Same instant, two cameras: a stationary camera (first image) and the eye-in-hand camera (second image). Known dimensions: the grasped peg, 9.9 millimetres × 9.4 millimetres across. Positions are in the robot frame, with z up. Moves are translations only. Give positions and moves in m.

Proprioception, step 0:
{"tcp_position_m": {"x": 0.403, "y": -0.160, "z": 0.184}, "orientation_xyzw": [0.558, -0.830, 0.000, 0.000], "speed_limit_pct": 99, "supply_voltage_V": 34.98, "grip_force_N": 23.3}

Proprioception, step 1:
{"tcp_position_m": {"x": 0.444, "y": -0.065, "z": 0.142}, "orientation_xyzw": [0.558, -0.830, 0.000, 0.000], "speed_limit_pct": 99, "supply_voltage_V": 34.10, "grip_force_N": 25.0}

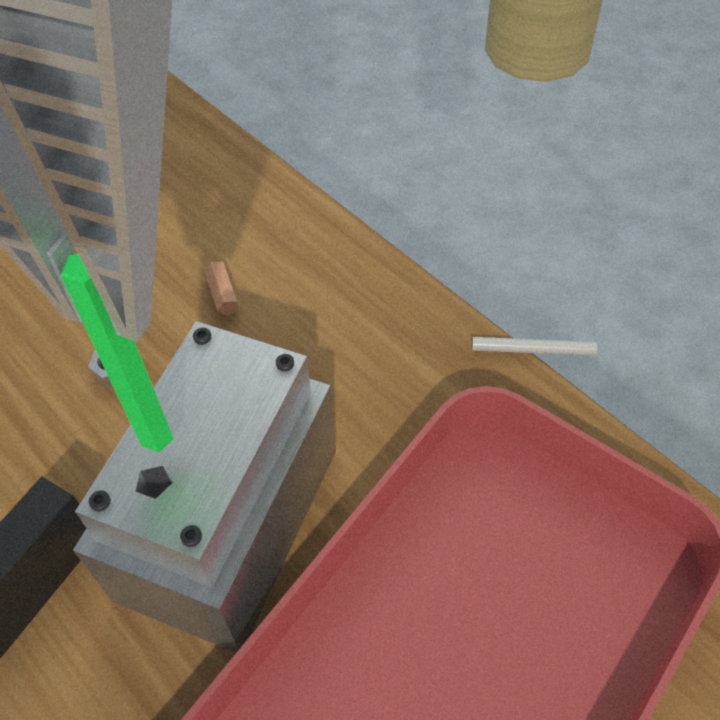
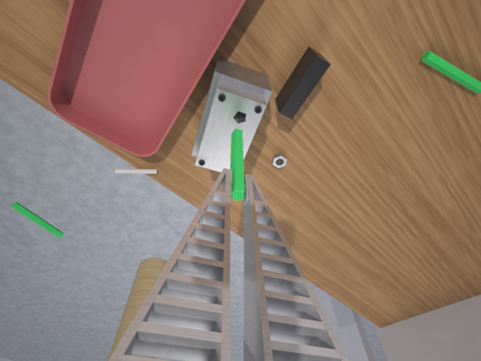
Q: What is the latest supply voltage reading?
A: 34.10 V

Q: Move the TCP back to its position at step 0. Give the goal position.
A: {"x": 0.403, "y": -0.160, "z": 0.184}

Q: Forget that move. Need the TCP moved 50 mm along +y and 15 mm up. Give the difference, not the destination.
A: {"x": 0.000, "y": 0.050, "z": 0.015}
